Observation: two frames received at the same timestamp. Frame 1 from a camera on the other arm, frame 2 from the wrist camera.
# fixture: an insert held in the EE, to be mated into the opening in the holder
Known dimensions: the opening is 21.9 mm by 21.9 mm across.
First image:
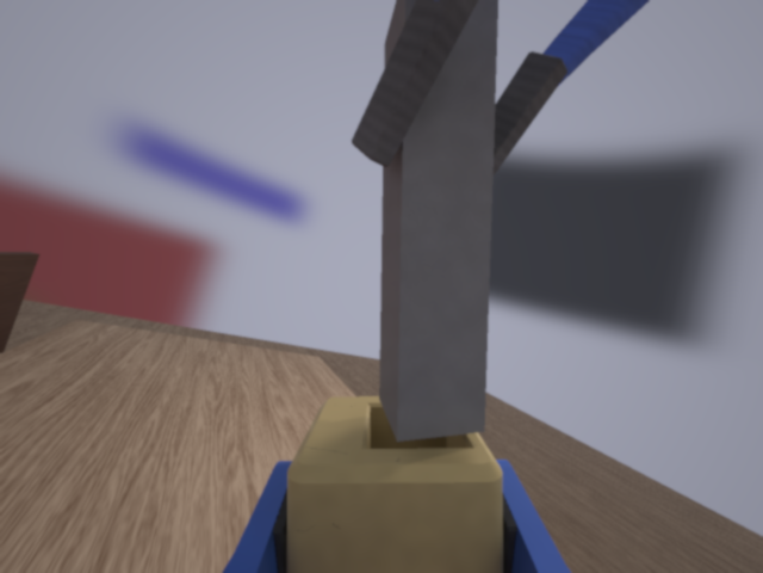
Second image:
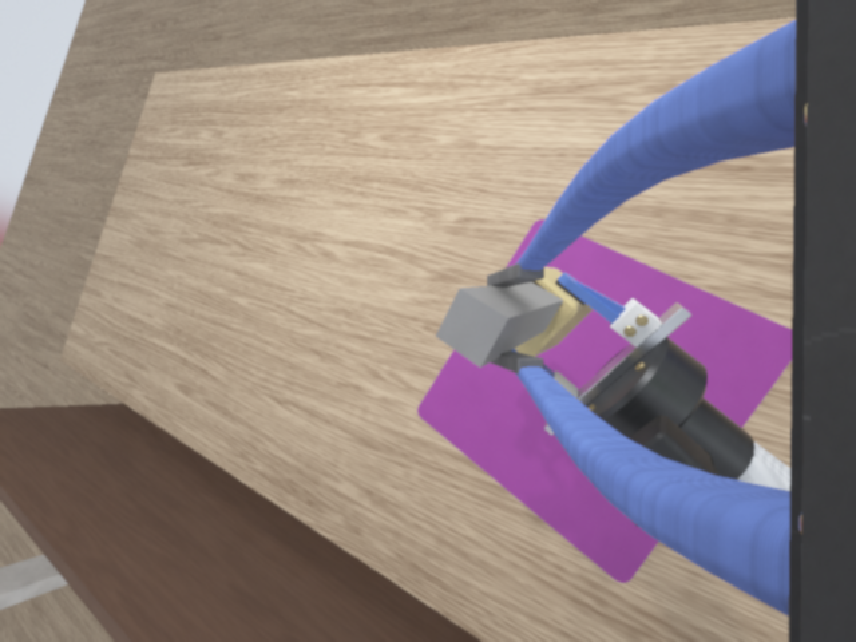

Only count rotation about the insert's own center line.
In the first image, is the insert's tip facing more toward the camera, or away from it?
away

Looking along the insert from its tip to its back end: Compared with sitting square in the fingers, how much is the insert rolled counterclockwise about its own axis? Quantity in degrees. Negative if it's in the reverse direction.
31
